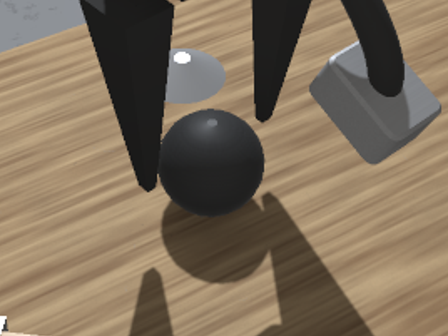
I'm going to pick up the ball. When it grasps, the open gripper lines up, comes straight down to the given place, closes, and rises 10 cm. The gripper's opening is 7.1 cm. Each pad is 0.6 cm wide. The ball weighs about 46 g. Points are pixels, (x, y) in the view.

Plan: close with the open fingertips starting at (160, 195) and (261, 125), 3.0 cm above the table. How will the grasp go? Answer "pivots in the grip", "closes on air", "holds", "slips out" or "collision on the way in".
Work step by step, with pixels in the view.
Way in: clear.
The fingers overlap it by 2.3 cm from their tips.
Width at the pads: 5.1 cm
Once gripped, the pads press on it about 10° from head-on.
Weight: about 46 g
Center of mass: (210, 162), 0.2 cm horizontally from the middle of where it's gripped
The pads can hold that.
Answer: holds
